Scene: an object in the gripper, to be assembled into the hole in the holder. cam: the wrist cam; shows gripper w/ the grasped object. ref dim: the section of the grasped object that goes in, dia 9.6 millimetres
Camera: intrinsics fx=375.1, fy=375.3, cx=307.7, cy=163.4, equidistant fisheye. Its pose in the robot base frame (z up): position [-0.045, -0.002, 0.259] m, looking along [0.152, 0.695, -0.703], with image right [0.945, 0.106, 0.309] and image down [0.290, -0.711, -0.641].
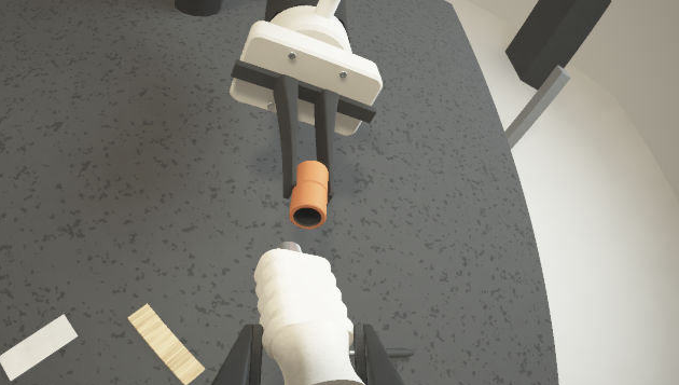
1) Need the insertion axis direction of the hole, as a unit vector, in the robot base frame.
[0.00, 0.99, -0.11]
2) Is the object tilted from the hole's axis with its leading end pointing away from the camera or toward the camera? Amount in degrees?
Away, 18°
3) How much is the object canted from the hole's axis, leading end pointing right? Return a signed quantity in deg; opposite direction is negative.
-13
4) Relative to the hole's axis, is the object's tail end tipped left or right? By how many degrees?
Right, 13°
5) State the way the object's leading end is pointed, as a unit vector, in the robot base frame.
[-0.15, 0.88, -0.44]
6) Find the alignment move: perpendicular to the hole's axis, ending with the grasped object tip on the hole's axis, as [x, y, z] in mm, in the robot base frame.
[7.3, -0.5, -4.7]
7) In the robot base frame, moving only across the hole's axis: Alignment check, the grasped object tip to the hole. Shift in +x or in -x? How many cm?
+x, 0.73 cm
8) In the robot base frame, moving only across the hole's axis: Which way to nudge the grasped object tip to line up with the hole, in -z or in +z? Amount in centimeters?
-z, 0.47 cm
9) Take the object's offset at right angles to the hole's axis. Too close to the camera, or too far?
Too close.
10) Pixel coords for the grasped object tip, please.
(287, 251)
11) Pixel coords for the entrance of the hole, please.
(307, 217)
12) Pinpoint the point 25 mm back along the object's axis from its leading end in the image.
(299, 299)
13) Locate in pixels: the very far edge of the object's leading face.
(287, 261)
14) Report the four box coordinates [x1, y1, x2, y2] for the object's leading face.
[275, 241, 300, 261]
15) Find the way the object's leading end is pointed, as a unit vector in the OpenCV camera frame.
[-0.18, -0.39, 0.90]
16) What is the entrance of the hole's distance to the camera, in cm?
15.4 cm
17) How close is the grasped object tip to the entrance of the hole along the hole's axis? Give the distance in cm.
2.33 cm
